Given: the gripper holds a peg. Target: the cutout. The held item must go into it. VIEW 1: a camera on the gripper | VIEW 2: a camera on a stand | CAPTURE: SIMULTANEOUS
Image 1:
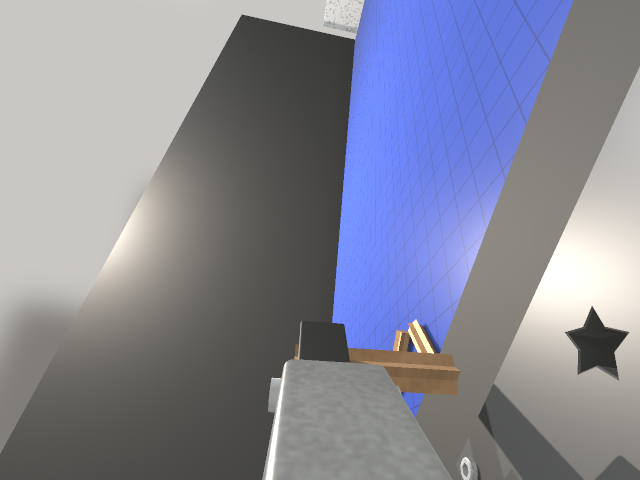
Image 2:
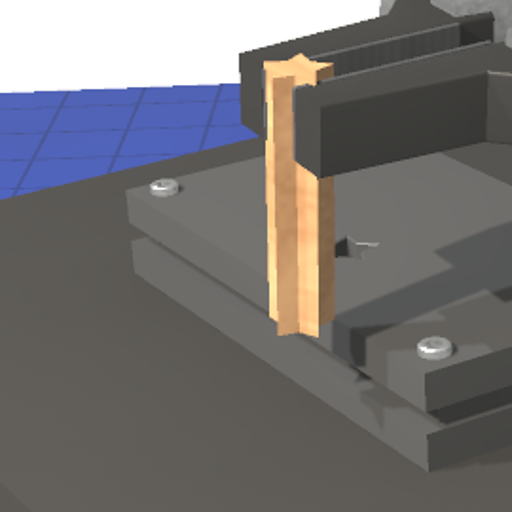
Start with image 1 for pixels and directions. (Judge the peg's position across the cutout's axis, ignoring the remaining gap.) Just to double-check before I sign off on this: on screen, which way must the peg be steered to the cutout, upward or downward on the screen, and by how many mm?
Upward, 10 mm
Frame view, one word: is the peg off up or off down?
down
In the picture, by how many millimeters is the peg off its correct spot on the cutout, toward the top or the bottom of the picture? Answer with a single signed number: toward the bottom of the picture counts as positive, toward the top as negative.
+10 mm
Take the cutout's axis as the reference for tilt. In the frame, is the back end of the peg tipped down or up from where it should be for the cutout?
down
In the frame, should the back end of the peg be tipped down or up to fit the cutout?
up
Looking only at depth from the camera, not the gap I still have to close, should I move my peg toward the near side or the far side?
Toward the near side.
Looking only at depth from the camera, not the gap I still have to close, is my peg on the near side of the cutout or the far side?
It's on the far side.
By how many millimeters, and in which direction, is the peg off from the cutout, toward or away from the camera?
40 mm away from the camera
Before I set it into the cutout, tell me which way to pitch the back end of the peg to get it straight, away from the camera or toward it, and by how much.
Toward the camera by 3.6°
